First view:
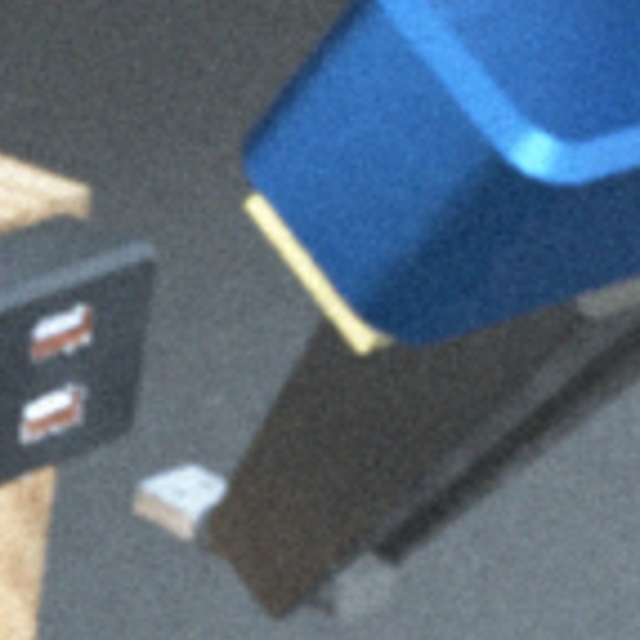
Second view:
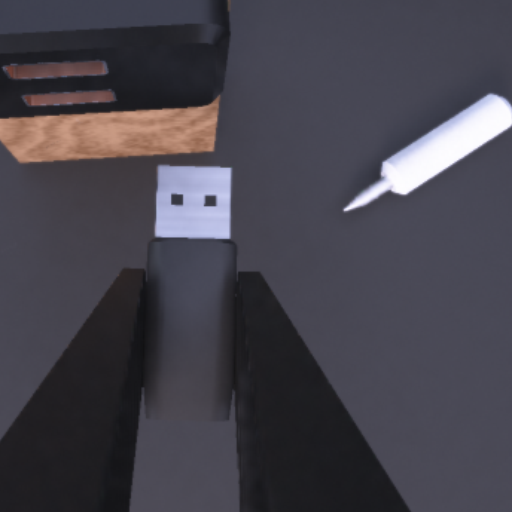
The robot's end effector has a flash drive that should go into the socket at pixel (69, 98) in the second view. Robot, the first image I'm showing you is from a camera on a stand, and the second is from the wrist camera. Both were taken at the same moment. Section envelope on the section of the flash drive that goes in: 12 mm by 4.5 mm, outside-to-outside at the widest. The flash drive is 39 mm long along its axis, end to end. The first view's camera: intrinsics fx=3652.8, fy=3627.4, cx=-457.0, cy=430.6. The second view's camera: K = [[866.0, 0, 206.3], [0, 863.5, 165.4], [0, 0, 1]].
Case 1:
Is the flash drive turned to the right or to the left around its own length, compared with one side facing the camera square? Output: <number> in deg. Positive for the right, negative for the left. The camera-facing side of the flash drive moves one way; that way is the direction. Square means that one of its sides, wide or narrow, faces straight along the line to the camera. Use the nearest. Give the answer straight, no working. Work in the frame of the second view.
0

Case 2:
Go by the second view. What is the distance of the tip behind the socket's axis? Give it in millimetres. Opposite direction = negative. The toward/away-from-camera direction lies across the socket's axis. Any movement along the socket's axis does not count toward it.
13

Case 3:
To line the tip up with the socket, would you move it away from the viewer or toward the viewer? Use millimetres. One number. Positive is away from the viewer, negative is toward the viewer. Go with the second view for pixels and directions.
-13

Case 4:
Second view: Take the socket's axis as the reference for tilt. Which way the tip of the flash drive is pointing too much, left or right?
It points too much to the right.

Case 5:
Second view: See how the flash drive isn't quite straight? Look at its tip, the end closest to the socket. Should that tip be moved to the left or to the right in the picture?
Left
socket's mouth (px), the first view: (52, 413)
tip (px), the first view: (162, 487)
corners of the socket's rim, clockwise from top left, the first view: (26, 408), (81, 386), (77, 418), (23, 440)
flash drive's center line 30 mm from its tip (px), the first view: (315, 567)
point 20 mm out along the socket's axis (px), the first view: (161, 459)
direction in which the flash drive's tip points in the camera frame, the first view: [-0.62, -0.37, 0.69]
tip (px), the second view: (194, 167)
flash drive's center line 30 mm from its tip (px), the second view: (189, 355)
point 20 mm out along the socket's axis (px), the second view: (74, 231)
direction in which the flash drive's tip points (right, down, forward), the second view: [0.03, -0.98, 0.20]
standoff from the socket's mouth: 9 mm
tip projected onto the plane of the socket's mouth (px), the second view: (191, 116)
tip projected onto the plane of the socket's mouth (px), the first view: (117, 468)
